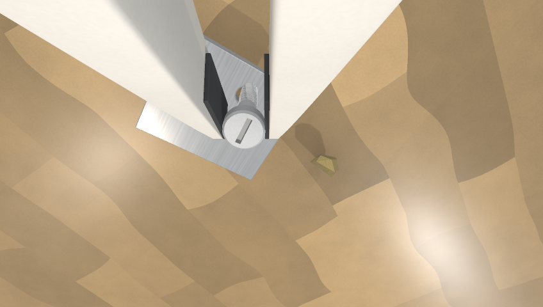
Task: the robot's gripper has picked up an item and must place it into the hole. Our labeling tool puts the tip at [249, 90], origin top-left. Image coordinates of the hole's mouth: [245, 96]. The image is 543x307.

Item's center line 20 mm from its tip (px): [247, 106]
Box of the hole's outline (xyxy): [235, 87, 254, 105]
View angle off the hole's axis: 20 deg
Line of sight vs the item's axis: 19 deg
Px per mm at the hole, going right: 2.0
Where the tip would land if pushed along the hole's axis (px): [250, 85]
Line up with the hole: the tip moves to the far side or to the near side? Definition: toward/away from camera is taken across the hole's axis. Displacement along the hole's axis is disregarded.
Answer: Far side
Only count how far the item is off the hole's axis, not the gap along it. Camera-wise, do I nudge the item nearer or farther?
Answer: farther
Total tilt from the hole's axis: 0 deg
